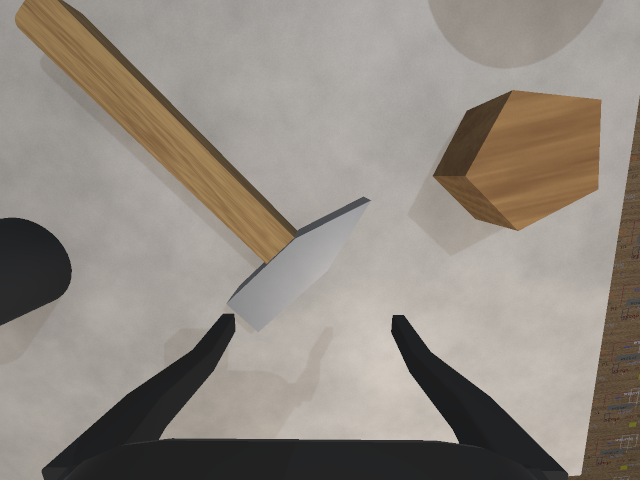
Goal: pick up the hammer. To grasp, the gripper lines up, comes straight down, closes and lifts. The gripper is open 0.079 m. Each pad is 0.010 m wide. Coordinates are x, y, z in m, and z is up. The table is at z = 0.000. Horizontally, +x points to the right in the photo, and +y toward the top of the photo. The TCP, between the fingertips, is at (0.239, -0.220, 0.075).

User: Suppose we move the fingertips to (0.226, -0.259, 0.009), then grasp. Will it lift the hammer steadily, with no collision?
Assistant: No.

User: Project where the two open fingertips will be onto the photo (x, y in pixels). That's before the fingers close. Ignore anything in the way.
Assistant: (249, 321) and (349, 322)

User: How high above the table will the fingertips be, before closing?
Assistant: 0.009 m

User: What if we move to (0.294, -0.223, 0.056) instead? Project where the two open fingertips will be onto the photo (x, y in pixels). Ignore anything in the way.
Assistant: (341, 309) and (477, 310)

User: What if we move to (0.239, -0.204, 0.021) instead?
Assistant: (258, 258) and (372, 259)

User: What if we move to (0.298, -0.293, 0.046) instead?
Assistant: (343, 394) and (458, 395)

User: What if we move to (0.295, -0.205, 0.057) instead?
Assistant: (343, 281) and (485, 282)

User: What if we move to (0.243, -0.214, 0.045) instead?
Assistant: (256, 286) and (386, 287)

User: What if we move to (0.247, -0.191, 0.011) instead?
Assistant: (271, 237) and (381, 238)

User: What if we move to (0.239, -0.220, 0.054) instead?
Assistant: (246, 302) and (381, 303)

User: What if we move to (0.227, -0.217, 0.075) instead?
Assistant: (210, 318) and (367, 319)
